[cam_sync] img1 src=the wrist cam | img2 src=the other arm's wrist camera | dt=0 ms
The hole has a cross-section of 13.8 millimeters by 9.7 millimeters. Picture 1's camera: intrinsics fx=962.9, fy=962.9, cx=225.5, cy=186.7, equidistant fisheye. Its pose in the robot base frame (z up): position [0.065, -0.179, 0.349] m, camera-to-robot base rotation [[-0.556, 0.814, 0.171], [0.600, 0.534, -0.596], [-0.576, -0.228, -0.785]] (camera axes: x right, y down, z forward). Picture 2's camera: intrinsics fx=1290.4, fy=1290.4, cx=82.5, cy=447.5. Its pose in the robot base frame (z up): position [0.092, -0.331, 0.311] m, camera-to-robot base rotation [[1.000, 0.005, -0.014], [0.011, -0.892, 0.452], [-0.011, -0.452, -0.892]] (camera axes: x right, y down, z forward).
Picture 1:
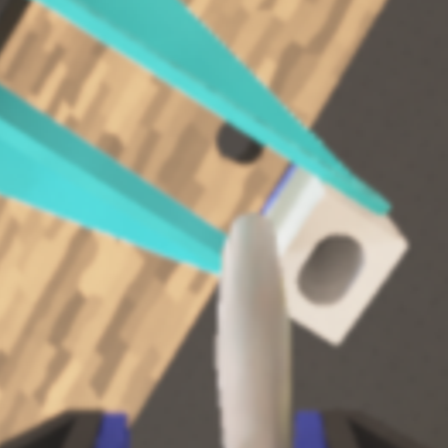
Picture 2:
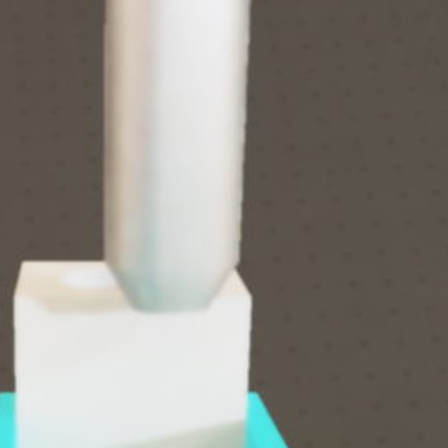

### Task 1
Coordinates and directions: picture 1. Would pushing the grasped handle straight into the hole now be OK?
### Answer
Not yet. Twist the grasped handle 13.9 deg clockwise, as seen from its back end. Move the grasped handle 12.3 mm right and 9.1 mm away from the camera. Then push it straight in.
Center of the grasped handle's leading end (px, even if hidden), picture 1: (248, 240)
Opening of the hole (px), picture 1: (331, 270)
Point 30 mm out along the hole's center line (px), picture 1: (355, 332)
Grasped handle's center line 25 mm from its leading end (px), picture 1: (250, 283)
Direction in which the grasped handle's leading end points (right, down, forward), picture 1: [0.01, -0.20, 0.98]
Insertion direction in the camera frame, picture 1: [-0.01, -0.21, 0.98]
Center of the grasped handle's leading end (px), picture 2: (170, 307)
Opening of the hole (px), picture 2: (129, 278)
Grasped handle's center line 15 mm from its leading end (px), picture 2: (174, 130)
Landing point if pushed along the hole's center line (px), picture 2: (170, 312)
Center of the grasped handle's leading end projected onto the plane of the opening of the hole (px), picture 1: (248, 239)
